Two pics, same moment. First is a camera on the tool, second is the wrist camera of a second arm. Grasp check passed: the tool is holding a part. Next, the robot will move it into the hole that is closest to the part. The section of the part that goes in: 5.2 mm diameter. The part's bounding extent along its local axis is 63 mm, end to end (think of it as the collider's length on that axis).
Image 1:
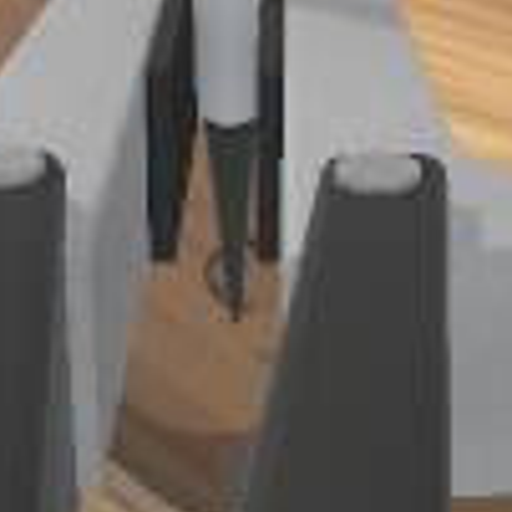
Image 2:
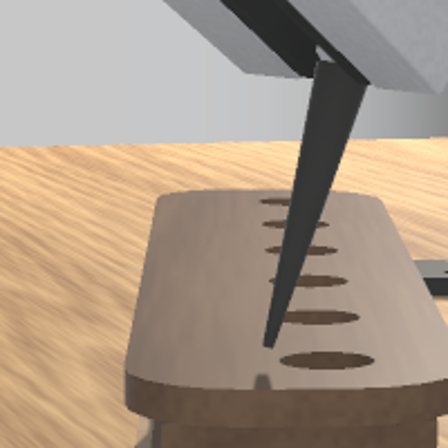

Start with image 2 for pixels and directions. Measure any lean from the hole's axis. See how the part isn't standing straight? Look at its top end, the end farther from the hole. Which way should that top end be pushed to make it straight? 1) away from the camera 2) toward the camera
2

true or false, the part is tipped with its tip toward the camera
true

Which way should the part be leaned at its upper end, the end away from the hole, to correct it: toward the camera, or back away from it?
Toward the camera

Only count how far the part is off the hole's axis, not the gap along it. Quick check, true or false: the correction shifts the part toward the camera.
False

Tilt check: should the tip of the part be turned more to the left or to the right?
right

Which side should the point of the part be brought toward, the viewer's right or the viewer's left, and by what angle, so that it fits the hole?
The viewer's right, 15°

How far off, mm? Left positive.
5.4 mm

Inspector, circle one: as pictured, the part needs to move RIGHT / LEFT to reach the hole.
Right

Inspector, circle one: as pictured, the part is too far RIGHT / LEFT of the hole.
Left
